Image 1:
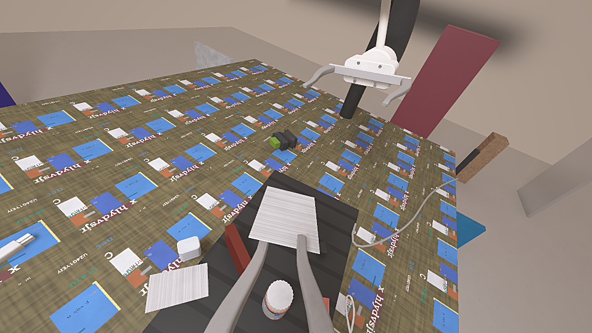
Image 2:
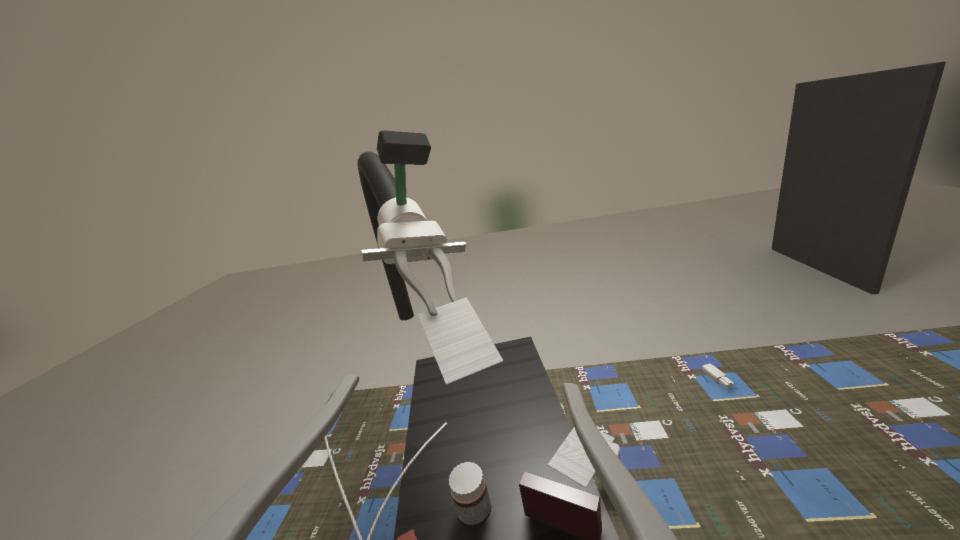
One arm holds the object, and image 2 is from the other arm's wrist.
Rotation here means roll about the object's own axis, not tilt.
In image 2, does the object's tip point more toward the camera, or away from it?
toward
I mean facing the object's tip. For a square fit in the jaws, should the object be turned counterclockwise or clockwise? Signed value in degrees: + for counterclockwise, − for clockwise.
-13
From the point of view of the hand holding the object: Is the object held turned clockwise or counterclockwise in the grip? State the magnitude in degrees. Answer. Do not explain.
clockwise, 13 degrees
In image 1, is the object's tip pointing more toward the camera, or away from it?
away
